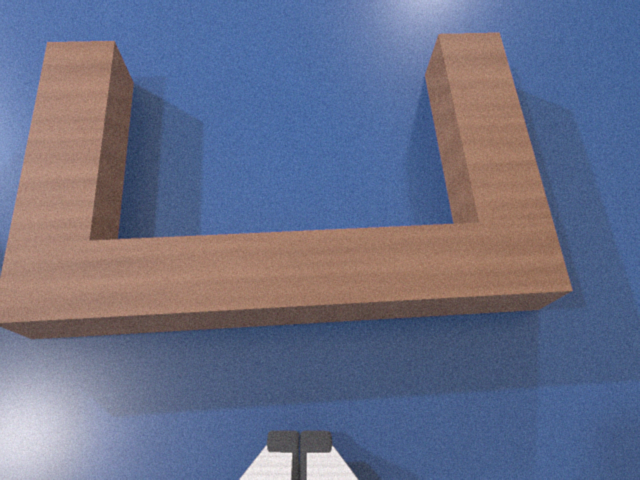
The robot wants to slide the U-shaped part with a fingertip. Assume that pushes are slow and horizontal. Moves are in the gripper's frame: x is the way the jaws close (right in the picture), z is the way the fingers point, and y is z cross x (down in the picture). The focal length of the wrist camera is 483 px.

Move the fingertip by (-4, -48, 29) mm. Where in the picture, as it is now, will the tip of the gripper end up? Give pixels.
(292, 258)

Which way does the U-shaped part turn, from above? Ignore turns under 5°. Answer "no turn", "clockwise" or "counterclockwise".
no turn

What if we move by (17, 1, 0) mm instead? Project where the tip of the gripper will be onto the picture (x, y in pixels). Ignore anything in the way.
(361, 452)
